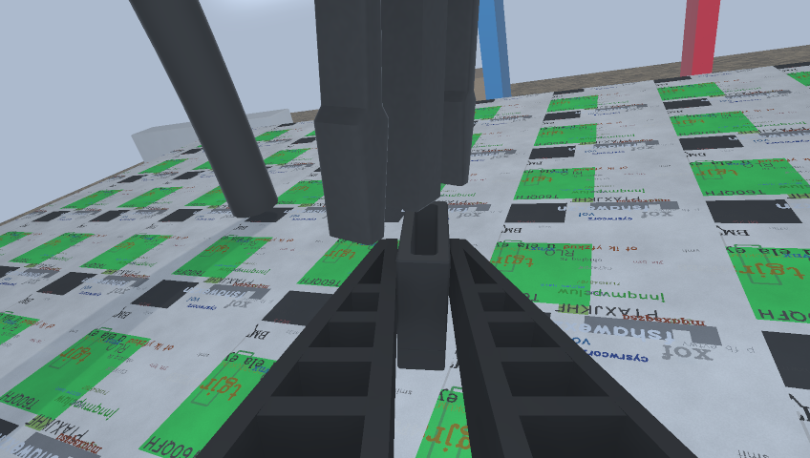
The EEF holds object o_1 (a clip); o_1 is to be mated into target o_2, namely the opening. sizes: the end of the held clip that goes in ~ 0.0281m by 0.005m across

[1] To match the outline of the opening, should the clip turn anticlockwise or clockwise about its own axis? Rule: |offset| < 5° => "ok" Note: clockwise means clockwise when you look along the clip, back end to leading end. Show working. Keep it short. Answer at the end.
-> Across its leading end, its midline runs from (392, 200) to (430, 207)
Matched to the opening, that would run from (390, 203) to (432, 204)
So it's rolled about 25° clockwise
Answer: Anticlockwise
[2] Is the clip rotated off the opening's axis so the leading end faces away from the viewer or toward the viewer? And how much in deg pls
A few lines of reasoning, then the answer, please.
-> If it were straight, the clip would be seen about 67° from end-on
It's seen about 71° from end-on
Its back end leans 71 - 67 = 4° away from the viewer, so its leading end points toward the viewer
Answer: Toward, 4°
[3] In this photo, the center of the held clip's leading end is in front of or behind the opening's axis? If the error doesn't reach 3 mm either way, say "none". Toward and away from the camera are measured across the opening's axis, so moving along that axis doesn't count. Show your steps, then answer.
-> Leading end at (411, 203), opening at (425, 226)
Gap along the axis ≈ 28.9 mm
Pushed straight in, it lands at (410, 382)
Its miss has a component of 144.9 px toward the viewer
Scale that way ≈ 2.74 px/mm
Offset = 144.9 / 2.74 = 52.9 mm
Answer: In front
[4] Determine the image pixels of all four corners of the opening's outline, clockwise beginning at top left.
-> (415, 203), (438, 204), (437, 255), (409, 254)
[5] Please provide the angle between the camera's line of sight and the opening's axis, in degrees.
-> 64°
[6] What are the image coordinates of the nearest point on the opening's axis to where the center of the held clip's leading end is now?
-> (427, 113)
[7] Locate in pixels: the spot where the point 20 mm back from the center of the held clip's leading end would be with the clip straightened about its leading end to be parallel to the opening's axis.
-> (411, 15)
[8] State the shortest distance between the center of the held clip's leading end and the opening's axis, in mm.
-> 52.9 mm
